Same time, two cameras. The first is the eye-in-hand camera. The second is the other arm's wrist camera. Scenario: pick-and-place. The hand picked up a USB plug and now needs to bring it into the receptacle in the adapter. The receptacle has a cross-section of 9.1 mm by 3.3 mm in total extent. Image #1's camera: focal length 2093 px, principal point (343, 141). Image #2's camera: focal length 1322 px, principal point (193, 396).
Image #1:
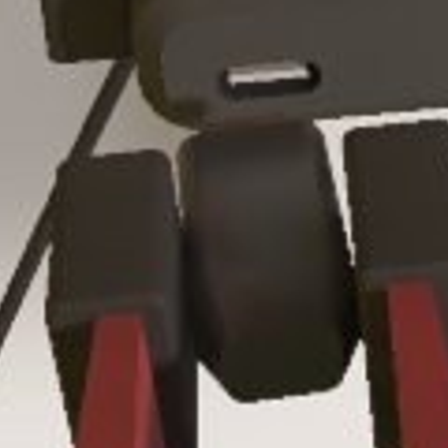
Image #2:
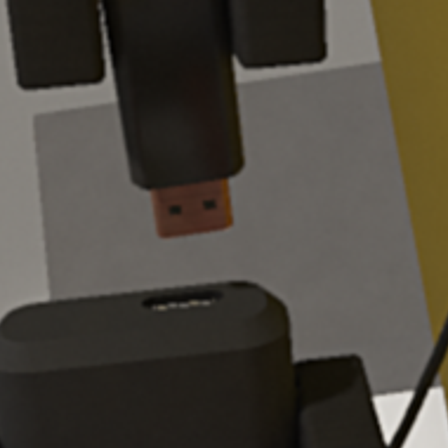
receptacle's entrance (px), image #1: (269, 80)
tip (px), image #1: (247, 129)
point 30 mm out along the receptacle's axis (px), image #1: (290, 281)
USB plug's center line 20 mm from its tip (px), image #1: (265, 247)
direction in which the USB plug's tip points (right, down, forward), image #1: [-0.11, -0.44, 0.89]
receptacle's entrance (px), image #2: (182, 299)
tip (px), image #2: (195, 230)
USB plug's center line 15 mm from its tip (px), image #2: (176, 96)
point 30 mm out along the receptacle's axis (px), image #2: (151, 21)
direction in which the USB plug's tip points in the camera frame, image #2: [0.12, 0.83, 0.55]
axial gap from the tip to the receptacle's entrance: 7.7 mm
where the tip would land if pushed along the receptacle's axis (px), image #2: (202, 296)
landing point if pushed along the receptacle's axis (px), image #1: (243, 83)

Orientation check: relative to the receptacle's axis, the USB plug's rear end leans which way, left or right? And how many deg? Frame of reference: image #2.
2° left

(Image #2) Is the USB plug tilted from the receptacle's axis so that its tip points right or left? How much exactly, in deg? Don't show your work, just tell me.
2° right

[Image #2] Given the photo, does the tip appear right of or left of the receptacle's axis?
right

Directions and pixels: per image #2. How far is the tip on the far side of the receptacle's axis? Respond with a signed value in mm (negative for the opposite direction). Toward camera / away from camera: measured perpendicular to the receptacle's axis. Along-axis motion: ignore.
0.0

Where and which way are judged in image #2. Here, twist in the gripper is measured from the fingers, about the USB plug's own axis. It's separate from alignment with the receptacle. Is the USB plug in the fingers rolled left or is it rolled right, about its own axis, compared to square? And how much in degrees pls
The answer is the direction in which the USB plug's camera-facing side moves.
0°

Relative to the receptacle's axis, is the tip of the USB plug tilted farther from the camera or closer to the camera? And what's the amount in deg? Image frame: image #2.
5° farther

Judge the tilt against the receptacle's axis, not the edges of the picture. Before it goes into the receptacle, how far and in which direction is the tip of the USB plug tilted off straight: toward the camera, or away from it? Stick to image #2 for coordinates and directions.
5° away from the camera
